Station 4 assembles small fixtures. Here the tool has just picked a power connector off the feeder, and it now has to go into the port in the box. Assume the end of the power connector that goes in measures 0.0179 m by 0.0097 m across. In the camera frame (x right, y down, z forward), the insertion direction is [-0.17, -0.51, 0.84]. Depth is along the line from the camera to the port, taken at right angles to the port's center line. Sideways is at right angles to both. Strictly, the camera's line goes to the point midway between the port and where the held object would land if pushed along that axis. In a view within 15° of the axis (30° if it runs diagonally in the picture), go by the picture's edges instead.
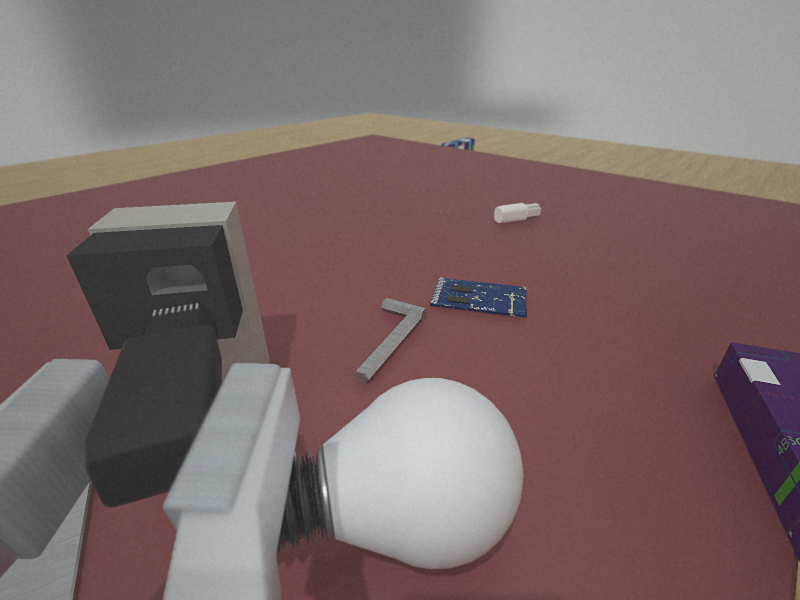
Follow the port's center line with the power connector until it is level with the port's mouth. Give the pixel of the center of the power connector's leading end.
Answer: (203, 276)
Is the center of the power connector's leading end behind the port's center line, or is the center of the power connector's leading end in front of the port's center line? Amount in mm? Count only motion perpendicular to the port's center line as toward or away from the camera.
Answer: In front, 6 mm
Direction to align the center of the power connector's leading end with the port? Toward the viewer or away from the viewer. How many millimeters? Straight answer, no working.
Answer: Away, 6 mm
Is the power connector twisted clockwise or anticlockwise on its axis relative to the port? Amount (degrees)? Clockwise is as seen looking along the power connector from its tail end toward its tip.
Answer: Clockwise, 0.7°
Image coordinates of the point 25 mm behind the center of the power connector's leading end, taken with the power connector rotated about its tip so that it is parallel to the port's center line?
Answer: (151, 379)
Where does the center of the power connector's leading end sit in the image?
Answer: (180, 321)
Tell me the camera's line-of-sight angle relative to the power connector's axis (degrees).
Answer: 27.1°
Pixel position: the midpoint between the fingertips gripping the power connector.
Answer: (179, 392)
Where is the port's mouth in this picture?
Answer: (175, 279)
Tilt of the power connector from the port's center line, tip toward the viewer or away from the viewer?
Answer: Away
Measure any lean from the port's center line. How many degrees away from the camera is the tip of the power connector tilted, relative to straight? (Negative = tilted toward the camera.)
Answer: 10.9°
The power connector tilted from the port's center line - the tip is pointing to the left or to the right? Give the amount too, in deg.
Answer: Left, 6.4°
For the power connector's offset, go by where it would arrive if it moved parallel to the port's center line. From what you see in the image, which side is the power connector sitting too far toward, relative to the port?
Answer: The right
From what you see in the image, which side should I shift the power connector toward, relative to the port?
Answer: The left
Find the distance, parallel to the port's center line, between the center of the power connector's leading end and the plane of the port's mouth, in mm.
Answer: 28 mm
